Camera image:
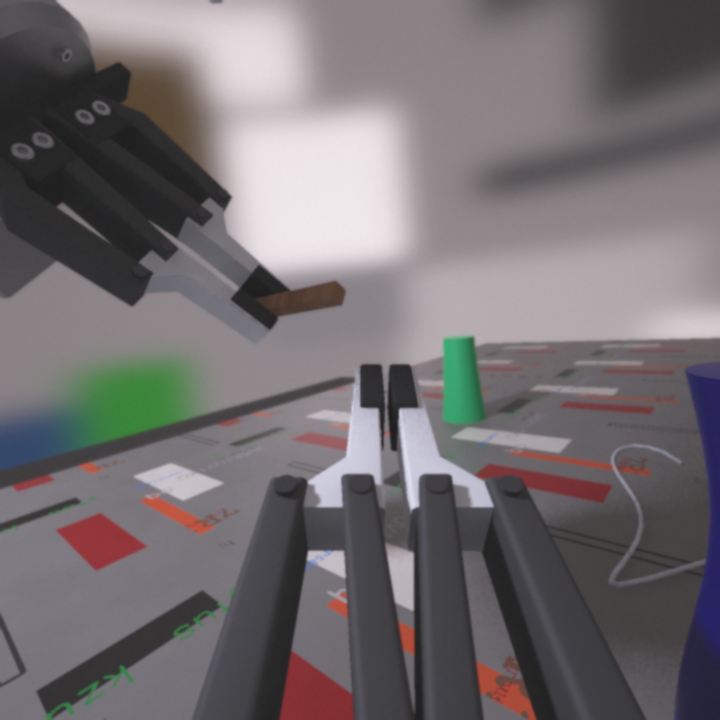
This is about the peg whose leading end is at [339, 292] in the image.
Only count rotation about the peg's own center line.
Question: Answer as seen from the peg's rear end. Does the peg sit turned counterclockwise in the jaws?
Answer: no
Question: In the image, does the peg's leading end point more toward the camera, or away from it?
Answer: toward
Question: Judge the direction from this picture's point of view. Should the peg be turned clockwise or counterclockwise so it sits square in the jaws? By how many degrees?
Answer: clockwise, 18 deg
